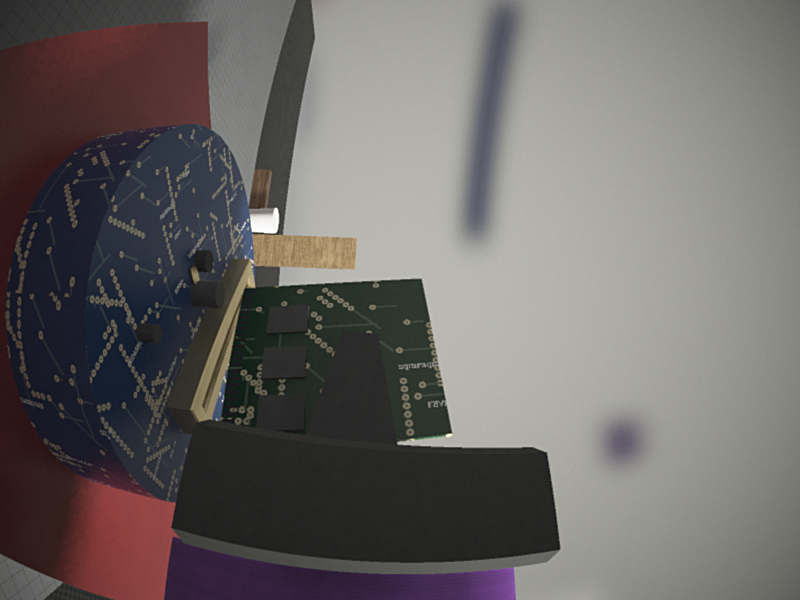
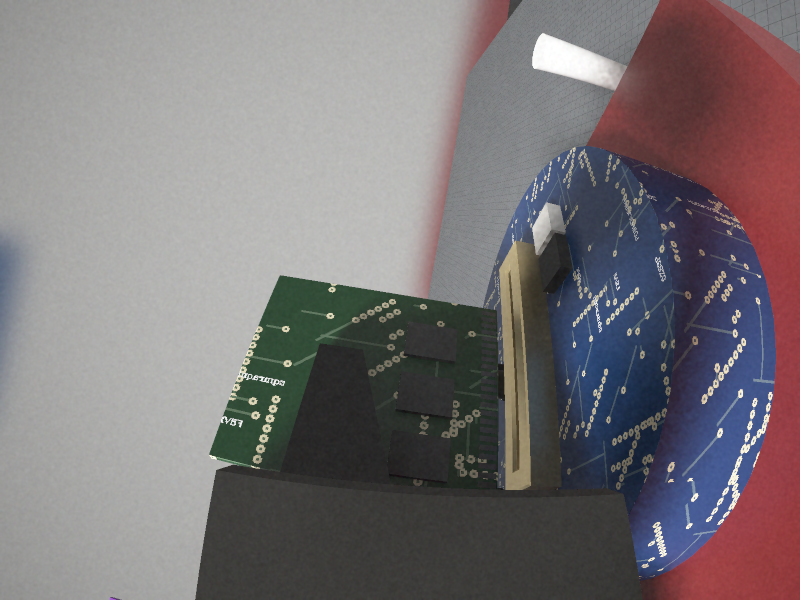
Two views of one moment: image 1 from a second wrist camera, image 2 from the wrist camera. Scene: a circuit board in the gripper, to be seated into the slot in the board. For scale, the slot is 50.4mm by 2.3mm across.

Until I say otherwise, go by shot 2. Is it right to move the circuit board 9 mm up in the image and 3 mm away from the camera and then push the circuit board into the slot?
Not yet. Swing the circuit board's rear end 5.5 degrees toward the camera, pivoting on its leading end. Turn it 8.8 degrees clockwise, as seen from its rear end. Then make that move, and push it straight in.
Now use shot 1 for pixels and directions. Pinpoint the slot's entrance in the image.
[228, 335]
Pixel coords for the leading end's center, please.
[230, 357]
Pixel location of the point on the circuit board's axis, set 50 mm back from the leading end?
[415, 348]
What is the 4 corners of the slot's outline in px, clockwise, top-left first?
[249, 279], [250, 285], [206, 410], [203, 405]
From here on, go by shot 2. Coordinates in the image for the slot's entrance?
[512, 358]
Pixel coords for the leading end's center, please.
[497, 397]
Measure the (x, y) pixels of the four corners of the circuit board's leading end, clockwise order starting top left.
[497, 311], [497, 503], [495, 505], [495, 316]
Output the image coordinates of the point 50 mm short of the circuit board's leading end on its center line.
[269, 359]
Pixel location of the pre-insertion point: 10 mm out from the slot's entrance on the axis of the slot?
[470, 352]
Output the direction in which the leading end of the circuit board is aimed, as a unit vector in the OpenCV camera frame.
[0.99, 0.16, -0.01]
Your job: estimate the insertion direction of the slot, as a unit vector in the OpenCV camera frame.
[0.98, 0.16, 0.09]
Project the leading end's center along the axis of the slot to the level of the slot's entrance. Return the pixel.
[512, 398]
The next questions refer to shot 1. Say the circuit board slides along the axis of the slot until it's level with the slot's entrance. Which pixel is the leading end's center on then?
[219, 356]
